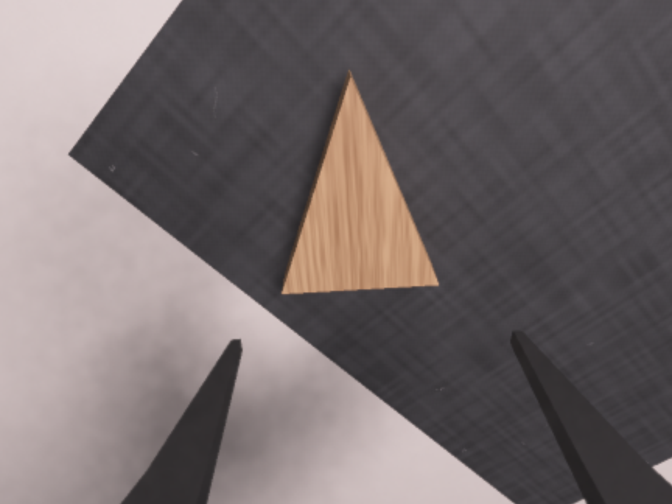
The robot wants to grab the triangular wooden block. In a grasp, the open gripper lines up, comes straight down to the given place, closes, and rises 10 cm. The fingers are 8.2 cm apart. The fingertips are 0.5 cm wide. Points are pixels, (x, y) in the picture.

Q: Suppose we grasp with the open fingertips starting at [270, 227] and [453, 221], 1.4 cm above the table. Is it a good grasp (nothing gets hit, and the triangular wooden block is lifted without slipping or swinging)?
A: Yes
